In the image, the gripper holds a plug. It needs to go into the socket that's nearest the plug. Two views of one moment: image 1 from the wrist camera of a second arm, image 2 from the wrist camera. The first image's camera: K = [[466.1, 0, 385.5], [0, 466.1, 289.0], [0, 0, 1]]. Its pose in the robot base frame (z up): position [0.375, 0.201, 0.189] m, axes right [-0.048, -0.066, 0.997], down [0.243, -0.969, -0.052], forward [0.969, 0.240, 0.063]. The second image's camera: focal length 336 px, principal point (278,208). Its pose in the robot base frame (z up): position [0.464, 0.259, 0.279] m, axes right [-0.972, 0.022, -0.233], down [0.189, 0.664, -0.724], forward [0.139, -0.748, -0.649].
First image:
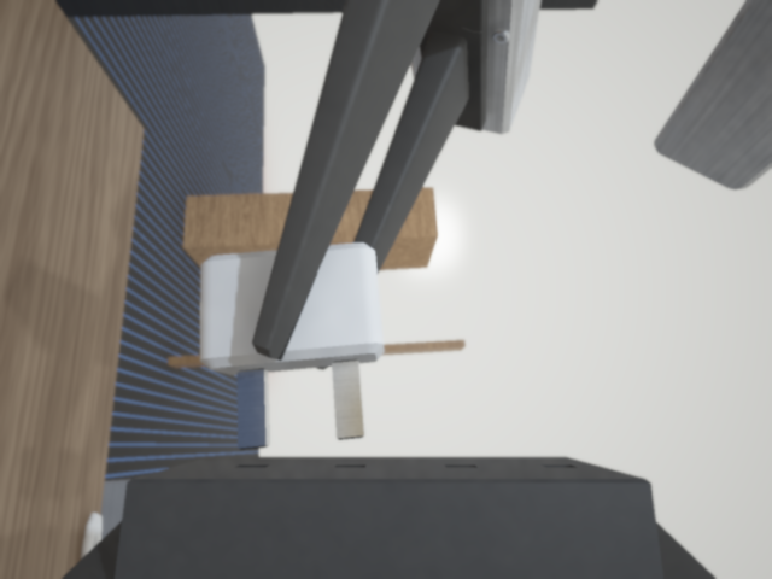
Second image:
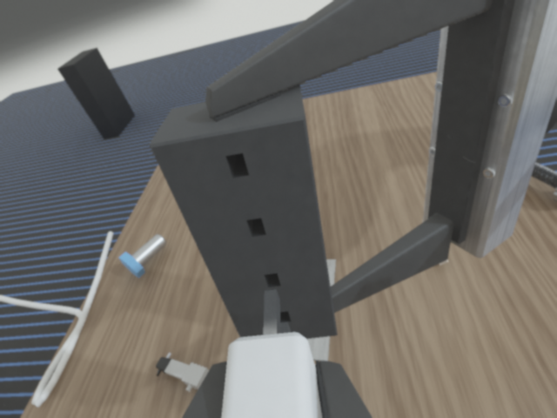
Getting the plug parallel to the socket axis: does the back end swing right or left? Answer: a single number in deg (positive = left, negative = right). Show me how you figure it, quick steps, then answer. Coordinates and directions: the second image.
Tip at (278,310)
30 mm back along its center line: (279,404)
If it were straight, that would be at (279,400)
The difference has a component of 0.1 px right
At about 3.46 px/mm, that's 0.1 / 3.46 = 0.0 mm
Its back end leans asin(0.0 / 30) = 0° that way
Final answer: 0
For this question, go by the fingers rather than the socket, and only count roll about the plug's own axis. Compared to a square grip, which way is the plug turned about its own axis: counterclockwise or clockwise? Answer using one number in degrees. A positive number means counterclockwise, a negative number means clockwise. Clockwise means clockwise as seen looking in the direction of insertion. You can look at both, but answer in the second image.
11
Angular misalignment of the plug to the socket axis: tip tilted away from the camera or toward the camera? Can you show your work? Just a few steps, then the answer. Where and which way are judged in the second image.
If it were straight, the plug would be seen about 55° from end-on
It's seen about 60° from end-on
Its back end leans 60 - 55 = 5° away from the camera, so its tip points toward the camera
Final answer: Toward
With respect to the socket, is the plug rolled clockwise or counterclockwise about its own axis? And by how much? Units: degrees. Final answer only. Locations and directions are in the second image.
0 deg
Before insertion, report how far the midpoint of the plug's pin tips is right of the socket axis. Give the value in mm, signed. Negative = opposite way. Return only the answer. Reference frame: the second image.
-0.1
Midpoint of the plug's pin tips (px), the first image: (302,443)
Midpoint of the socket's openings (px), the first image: (301,466)
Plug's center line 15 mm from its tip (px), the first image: (299,377)
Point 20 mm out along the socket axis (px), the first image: (305,375)
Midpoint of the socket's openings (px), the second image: (278,299)
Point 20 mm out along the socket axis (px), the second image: (279,351)
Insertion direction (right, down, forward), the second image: [-0.01, -0.61, 0.79]
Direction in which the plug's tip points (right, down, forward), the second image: [-0.01, -0.69, 0.73]
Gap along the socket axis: 4.8 mm
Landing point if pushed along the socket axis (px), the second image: (278,299)
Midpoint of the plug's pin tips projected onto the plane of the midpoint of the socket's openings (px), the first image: (302,466)
